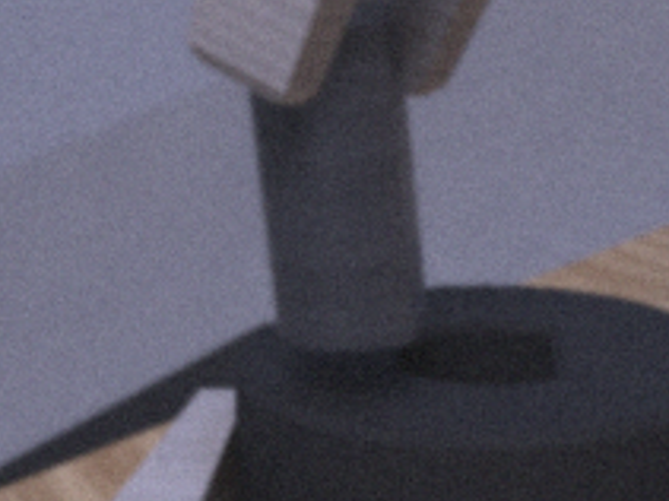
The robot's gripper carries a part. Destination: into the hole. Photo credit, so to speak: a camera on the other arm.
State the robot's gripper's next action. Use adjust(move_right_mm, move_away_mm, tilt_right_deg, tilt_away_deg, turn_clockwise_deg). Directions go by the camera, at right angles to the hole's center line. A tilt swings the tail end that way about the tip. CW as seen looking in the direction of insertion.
adjust(11.9, 8.9, 5, 0, -2)
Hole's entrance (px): (492, 350)
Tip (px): (369, 320)
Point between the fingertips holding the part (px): (319, 79)
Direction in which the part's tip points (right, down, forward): [0.09, 0.96, 0.26]
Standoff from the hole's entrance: 5.9 mm
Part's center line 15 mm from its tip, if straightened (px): (366, 164)
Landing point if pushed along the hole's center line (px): (370, 380)
